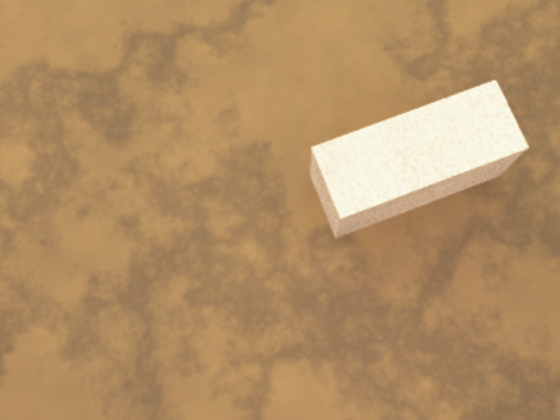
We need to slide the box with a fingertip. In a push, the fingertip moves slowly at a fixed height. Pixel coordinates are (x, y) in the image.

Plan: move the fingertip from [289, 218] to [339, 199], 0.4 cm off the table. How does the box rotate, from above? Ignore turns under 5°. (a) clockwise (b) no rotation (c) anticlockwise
b
